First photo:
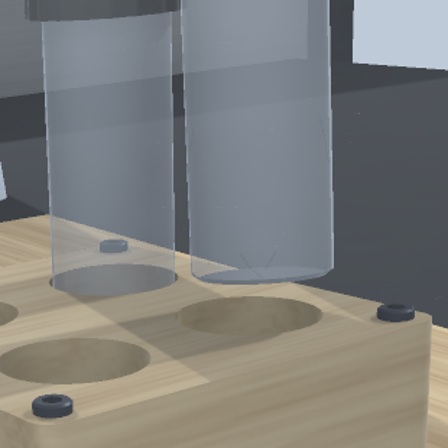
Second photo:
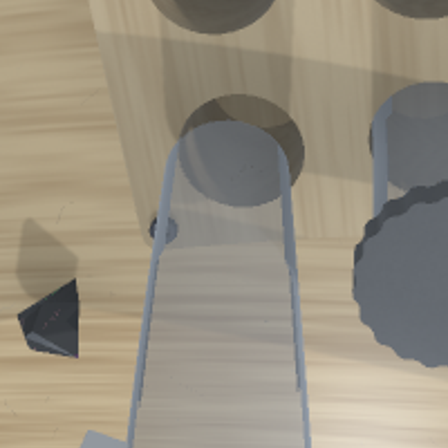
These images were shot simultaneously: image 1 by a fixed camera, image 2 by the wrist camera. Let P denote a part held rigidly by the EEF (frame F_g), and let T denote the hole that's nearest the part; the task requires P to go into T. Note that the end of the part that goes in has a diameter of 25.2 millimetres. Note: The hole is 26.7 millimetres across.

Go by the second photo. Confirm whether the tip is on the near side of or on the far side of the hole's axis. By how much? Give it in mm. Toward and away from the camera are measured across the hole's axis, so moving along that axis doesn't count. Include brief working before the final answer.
The second photo: tip at [227, 173], hole at [240, 152]
The first photo: tip at [261, 275], hole at [247, 314]
Let g be the gap along the axis, d the offset away from the second photo's camera, and s the offset to the right in the second photo
s ≈ -1.4 mm
In the second photo it looks 5.0 mm out along the axis: 0.41 g + 0.91 d + 0.01 s = 5.0
In the first photo it looks 7.1 mm out along the axis: 0.96 g + 0.09 d + 0.25 s = 7.1
Solving: g = 7.6 mm, d = 2.1 mm
So: far side, 2.1 mm

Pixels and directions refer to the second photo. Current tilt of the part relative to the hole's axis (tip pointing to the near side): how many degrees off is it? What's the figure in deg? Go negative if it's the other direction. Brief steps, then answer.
If it were straight, the part would be seen about 26° from end-on
It's seen about 27° from end-on
Its rear end leans 27 - 26 = 1° to the far side, so its tip points to the near side
So: 1

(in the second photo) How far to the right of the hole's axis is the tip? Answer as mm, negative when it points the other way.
-1.4

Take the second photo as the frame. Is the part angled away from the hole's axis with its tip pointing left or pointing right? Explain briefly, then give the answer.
Tip at [227, 173]
50 mm back along its center line: [222, 312]
If it were straight, that would be at [187, 303]
The difference has a component of 35.7 px right
At about 6.22 px/mm, that's 35.7 / 6.22 = 5.7 mm
Its rear end leans asin(5.7 / 50) = 7° that way, so its tip points left
So: left
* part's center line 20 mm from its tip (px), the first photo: [258, 164]
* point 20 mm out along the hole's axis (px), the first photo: [248, 207]
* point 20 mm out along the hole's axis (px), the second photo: [228, 192]
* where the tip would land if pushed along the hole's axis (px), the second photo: [231, 158]
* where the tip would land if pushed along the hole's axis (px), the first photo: [261, 315]

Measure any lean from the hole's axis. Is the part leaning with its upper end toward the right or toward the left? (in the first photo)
Its upper end is leaning toward the left.

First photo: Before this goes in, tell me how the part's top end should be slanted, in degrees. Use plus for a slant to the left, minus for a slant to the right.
-2°
